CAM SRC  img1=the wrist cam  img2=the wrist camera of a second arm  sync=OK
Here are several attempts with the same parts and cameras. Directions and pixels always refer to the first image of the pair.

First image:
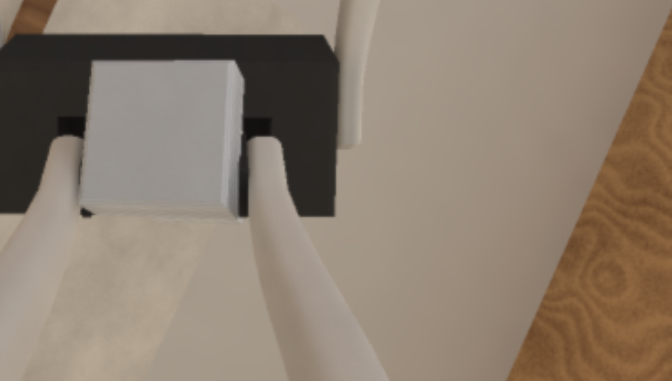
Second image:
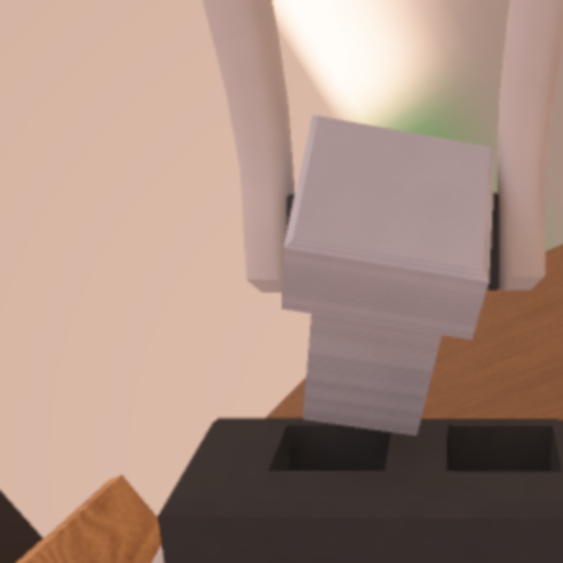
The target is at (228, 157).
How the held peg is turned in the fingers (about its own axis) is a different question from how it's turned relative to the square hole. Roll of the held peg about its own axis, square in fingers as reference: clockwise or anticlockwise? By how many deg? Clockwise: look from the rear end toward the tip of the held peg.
3 degrees clockwise

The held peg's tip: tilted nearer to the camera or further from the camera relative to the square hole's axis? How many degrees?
31 degrees further

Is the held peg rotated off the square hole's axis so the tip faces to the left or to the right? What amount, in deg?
10 degrees right

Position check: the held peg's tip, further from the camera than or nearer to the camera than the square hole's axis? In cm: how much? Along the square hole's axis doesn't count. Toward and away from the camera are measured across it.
0.11 cm further

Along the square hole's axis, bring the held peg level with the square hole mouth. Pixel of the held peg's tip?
(202, 162)

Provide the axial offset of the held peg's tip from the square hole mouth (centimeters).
1.18

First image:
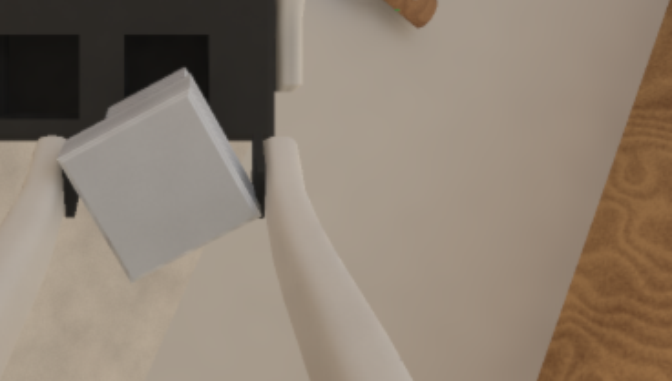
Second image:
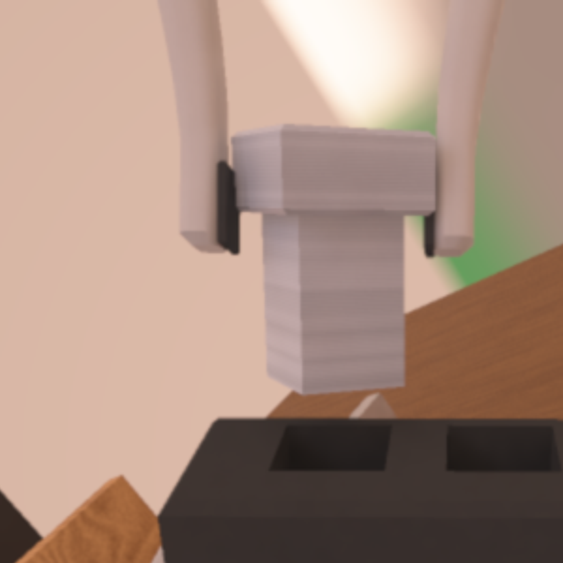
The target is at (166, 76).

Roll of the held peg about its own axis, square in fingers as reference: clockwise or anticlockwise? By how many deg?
29 degrees anticlockwise

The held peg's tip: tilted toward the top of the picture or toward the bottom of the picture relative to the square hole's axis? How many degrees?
10 degrees up

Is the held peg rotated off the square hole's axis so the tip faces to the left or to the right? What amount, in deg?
1 degree right

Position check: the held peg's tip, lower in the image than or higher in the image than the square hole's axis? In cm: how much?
1.02 cm lower

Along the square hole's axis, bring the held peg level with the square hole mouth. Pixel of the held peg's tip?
(169, 120)

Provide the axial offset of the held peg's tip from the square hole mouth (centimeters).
0.85

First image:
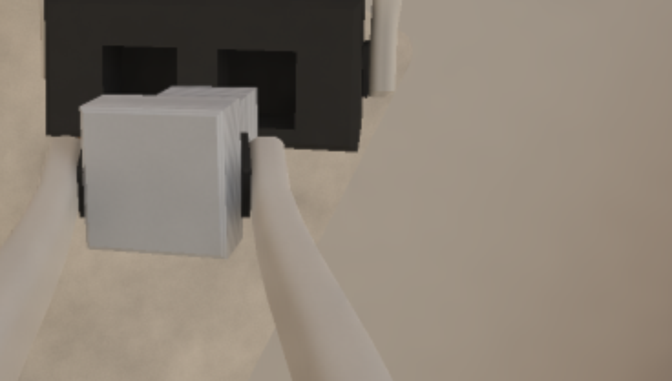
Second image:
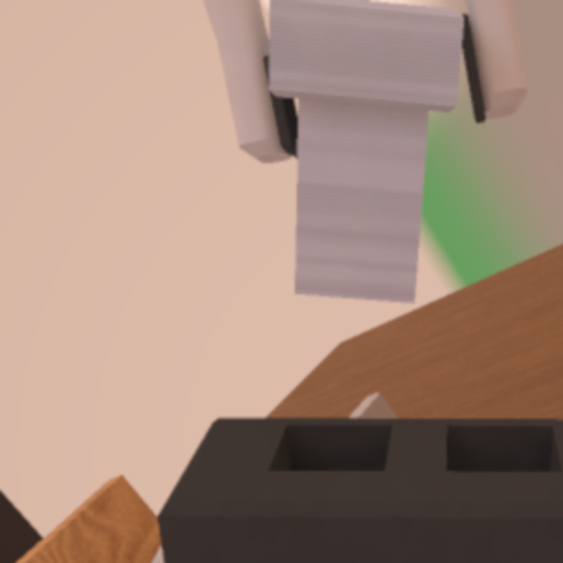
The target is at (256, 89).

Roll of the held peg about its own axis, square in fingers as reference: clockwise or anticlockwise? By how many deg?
2 degrees anticlockwise

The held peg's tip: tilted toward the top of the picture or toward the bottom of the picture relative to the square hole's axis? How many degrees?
1 degree up

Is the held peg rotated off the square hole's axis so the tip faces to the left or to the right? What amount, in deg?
5 degrees right

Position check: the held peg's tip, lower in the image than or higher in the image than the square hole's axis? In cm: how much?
0.42 cm lower

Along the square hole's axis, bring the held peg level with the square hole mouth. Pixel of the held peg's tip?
(235, 105)

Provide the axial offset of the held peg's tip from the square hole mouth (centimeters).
2.84

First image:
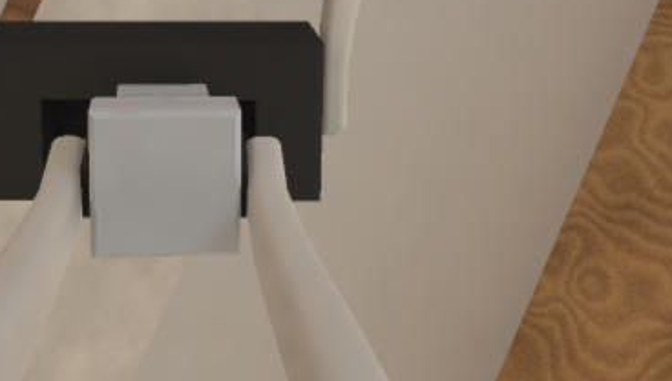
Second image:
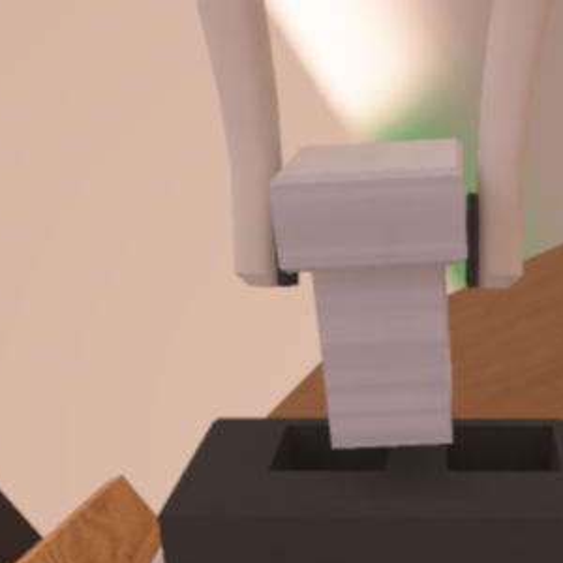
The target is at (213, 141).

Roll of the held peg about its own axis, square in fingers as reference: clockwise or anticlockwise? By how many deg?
0 degrees

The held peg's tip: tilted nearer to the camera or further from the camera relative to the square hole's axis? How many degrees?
2 degrees further

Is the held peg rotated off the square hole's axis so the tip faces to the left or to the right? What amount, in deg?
3 degrees left

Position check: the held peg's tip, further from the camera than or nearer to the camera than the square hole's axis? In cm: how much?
0.48 cm nearer

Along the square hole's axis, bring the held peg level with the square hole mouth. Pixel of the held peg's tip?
(163, 118)

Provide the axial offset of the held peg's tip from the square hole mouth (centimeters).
0.74
